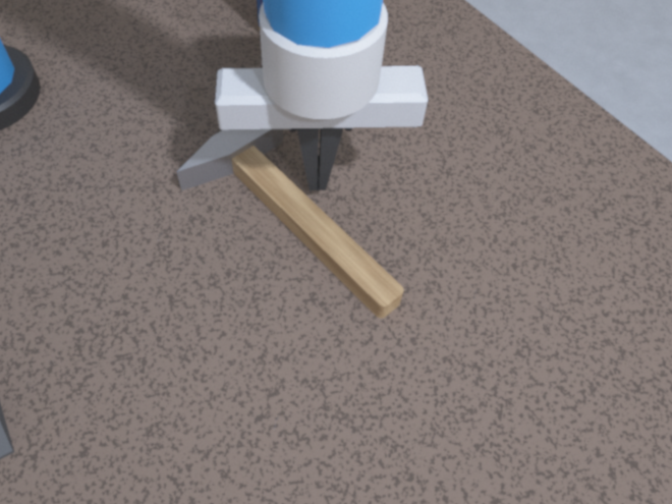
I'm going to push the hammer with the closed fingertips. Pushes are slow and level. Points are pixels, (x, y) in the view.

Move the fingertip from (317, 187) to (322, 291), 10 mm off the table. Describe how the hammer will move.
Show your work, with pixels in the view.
In the view, it goes mostly down.
The center of mass is at (244, 154).
The push's line passes right of the center of mass.
Pushing down, right of the center of mass, turns it clockwise.
Answer: It slides, and turns clockwise by about 20° (seen from above).
